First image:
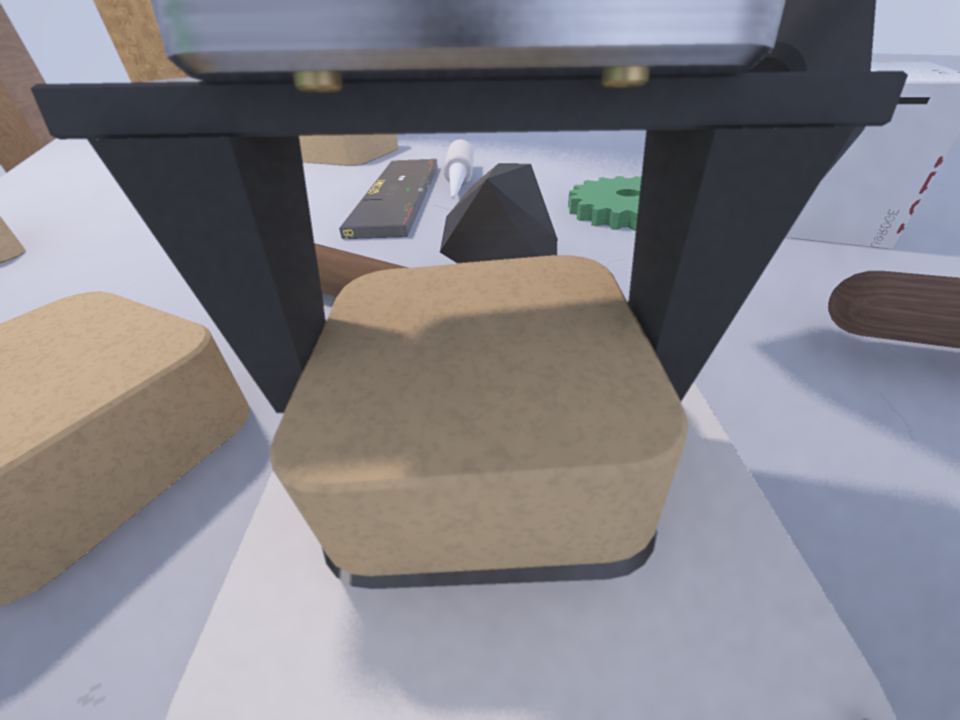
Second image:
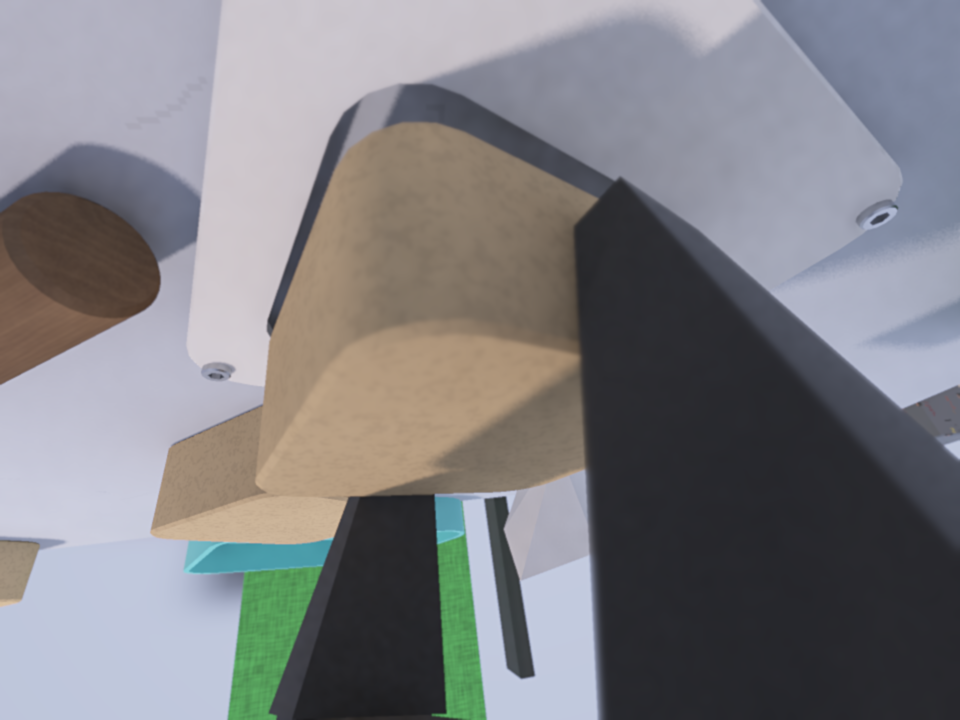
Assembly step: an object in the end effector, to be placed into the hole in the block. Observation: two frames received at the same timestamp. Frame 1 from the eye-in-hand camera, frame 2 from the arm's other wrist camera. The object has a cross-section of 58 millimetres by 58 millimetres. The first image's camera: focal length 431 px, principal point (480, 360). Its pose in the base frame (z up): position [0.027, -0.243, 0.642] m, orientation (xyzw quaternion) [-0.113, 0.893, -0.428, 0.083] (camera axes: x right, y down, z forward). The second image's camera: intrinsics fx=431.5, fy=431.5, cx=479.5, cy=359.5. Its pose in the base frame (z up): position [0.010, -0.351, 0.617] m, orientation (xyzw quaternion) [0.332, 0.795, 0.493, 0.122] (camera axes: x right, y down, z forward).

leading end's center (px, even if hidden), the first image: (484, 431)
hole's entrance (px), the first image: (484, 441)
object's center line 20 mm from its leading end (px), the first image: (475, 358)
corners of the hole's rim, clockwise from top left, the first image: (371, 362), (593, 350), (676, 576), (305, 592)
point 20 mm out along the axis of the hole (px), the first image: (480, 369)
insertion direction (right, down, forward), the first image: [0.05, 0.78, 0.62]
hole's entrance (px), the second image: (470, 298)
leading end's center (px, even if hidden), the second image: (472, 313)
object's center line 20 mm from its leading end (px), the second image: (488, 422)
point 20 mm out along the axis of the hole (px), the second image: (485, 401)
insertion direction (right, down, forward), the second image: [-0.13, -0.86, 0.48]
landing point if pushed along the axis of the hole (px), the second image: (469, 298)
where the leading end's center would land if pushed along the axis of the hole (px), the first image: (484, 441)
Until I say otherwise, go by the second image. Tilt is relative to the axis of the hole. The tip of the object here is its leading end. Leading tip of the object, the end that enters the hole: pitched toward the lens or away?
Toward the lens
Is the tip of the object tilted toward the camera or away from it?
toward
